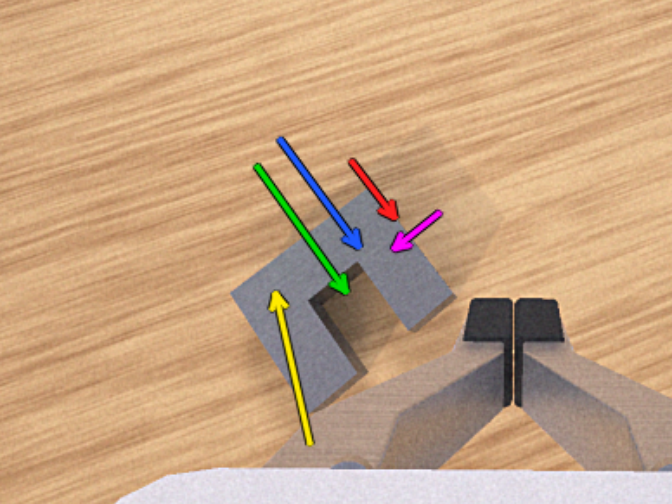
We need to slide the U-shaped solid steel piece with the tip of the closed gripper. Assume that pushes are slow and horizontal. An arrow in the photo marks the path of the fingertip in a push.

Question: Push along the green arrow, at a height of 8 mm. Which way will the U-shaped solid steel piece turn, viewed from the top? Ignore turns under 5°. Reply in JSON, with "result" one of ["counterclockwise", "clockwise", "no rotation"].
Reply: {"result": "no rotation"}
